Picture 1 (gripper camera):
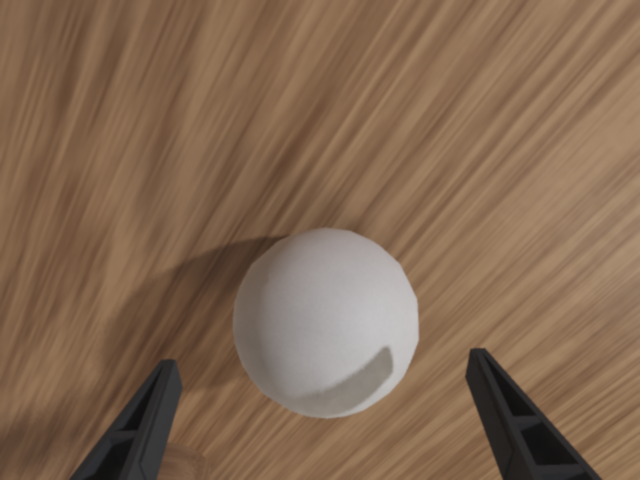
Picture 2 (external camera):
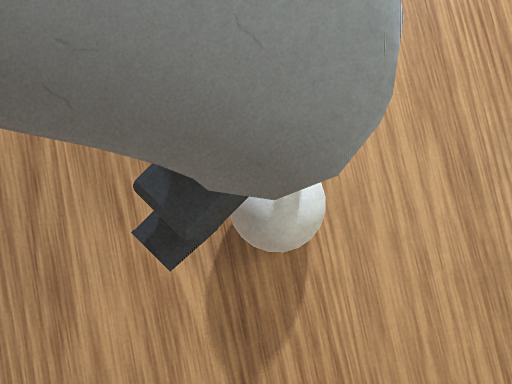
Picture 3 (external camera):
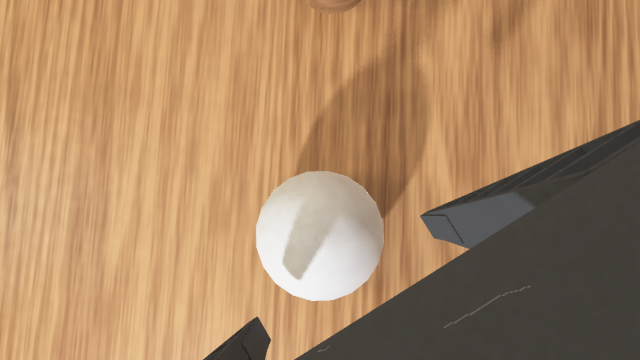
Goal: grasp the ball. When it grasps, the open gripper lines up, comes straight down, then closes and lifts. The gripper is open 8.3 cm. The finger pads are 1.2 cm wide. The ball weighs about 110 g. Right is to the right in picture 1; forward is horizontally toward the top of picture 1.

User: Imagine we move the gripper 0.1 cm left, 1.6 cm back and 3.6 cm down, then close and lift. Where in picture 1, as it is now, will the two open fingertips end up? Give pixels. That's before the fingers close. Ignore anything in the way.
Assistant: (206, 329) and (430, 321)

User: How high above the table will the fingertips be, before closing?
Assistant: 4.3 cm

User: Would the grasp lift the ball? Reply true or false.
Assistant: true

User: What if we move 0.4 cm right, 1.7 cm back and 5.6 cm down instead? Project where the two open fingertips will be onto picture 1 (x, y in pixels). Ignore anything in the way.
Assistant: (227, 297) and (429, 290)

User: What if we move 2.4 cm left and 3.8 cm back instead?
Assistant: (124, 455) and (376, 446)

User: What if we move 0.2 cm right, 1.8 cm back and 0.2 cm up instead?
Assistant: (192, 420) and (464, 410)

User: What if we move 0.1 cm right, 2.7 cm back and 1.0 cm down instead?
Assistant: (202, 405) and (449, 396)

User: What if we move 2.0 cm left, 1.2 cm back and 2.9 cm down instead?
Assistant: (145, 336) and (381, 327)

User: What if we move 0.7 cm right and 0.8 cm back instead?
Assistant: (207, 393) and (486, 382)
